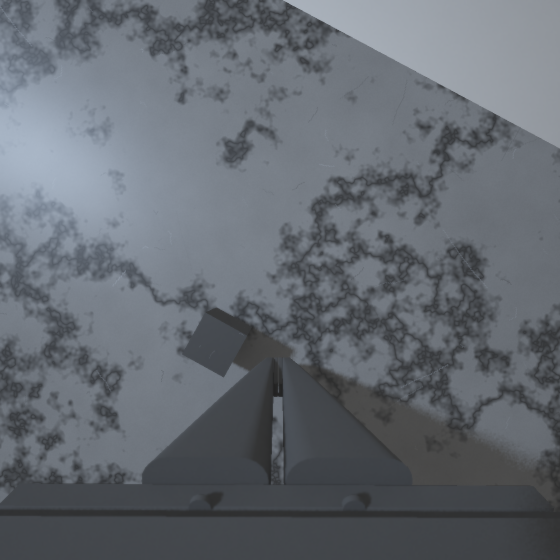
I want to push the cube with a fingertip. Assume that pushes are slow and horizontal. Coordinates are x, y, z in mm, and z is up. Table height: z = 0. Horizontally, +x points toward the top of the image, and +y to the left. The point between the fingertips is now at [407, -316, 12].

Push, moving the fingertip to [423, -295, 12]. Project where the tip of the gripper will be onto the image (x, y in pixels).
[238, 333]

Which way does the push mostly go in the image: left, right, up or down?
left

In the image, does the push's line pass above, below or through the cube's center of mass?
Above it

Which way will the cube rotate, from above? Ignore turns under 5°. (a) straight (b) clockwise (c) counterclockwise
c

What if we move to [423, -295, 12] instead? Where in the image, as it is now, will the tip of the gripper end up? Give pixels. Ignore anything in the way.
[237, 332]
